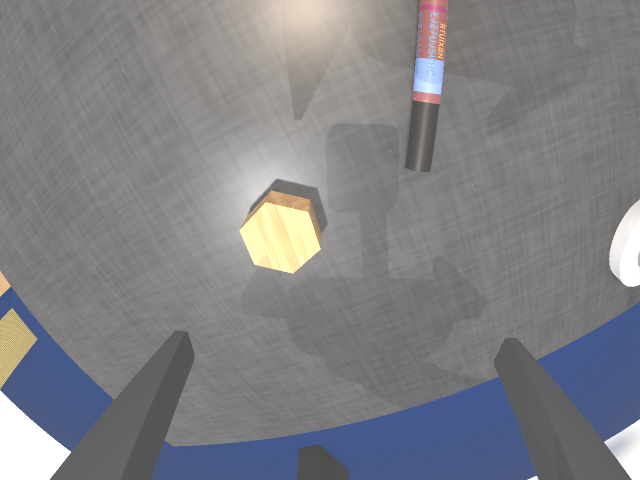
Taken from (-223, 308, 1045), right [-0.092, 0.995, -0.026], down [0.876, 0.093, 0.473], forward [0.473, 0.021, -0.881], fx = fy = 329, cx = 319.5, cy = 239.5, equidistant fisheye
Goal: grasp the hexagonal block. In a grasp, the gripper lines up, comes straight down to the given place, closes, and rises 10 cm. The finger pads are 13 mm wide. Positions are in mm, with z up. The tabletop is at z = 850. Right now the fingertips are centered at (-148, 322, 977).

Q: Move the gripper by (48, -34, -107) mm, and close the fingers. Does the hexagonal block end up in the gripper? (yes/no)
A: no
